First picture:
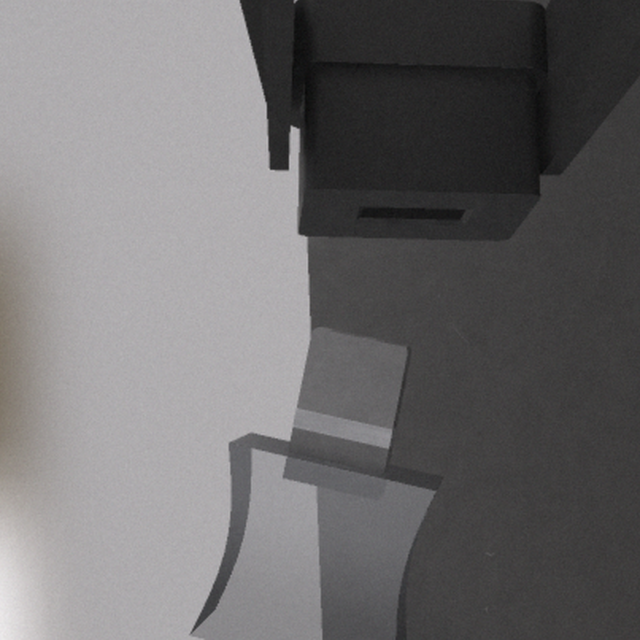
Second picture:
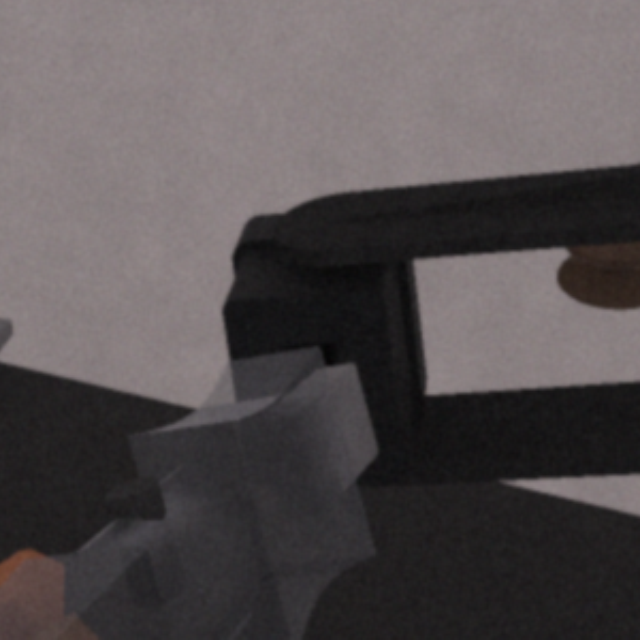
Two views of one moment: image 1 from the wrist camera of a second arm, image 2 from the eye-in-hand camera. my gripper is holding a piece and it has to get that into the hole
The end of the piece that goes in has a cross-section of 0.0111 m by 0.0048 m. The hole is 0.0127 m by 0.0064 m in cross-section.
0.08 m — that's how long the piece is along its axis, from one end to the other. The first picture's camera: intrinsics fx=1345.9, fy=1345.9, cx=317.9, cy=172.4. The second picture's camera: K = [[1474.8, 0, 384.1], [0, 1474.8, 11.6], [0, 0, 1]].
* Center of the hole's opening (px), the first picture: (413, 216)
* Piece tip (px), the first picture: (363, 336)
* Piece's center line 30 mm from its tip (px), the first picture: (311, 598)
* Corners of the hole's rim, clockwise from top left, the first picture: (364, 208), (468, 210), (460, 224), (359, 222)
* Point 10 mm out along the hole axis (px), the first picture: (414, 296)
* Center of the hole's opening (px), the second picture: (314, 391)
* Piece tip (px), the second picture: (349, 409)
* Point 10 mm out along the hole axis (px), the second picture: (304, 433)
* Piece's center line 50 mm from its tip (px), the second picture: (135, 619)
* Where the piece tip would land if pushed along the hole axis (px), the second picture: (362, 341)
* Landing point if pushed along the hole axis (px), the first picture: (363, 198)
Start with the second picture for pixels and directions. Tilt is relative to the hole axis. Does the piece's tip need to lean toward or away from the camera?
It needs to lean toward the camera.
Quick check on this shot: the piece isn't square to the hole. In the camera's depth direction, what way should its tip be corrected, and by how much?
Toward the camera, 5°
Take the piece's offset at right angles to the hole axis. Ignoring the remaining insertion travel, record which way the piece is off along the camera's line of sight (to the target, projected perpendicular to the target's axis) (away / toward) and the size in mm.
Toward, 8.7 mm
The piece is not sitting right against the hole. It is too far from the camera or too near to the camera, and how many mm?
Too near to the camera, by 8.7 mm.
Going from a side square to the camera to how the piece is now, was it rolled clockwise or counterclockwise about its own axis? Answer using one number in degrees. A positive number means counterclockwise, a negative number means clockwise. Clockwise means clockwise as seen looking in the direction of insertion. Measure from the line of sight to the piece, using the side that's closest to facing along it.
-31
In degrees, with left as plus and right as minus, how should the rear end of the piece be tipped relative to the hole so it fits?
-17°
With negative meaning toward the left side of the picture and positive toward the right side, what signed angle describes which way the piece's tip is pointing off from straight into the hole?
+17°
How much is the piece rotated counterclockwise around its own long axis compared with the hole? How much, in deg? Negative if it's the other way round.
12
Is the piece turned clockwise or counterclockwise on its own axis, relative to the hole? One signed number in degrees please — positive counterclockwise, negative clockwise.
12
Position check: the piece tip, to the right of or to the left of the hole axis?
Right
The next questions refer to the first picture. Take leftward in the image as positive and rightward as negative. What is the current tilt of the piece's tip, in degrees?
-12°
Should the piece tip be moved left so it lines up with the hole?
No
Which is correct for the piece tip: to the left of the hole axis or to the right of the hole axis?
Left
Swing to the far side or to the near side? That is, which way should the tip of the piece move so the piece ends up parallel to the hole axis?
Far side
